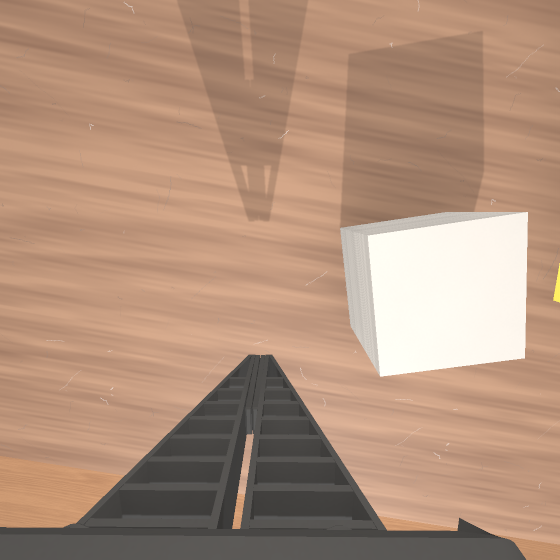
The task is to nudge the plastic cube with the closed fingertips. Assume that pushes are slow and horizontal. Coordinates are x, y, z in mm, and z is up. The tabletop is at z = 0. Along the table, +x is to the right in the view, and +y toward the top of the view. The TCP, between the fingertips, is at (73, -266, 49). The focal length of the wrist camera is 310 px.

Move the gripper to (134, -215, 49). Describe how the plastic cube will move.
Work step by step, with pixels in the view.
The push goes from (260, 365) to (416, 245).
In the view, it goes mostly right.
The center of mass is at (417, 282). Projected to the push's height, it's at (439, 293).
The push's line passes above the center of mass.
Pushing right, above the center of mass, turns it clockwise.
Answer: It slides, and turns clockwise by about 35° (seen from above).

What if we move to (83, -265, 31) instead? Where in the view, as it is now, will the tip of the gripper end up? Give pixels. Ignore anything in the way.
(284, 344)

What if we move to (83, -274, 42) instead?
(284, 374)
